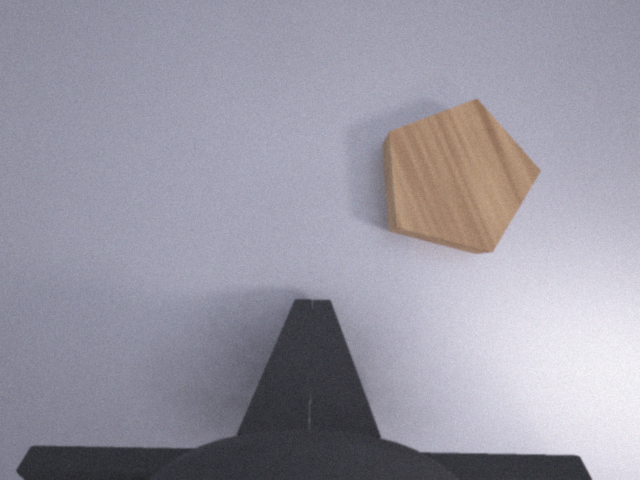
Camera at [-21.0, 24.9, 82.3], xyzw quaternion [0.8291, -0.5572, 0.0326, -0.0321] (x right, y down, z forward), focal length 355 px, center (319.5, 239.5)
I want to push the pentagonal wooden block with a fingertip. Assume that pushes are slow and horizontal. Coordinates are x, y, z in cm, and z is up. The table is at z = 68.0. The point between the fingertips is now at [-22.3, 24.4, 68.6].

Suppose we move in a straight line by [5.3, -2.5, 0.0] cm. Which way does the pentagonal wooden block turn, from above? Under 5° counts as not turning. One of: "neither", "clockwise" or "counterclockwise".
neither

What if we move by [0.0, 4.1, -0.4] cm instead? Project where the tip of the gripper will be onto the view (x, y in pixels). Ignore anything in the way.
[216, 267]

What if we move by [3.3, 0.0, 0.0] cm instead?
[344, 228]
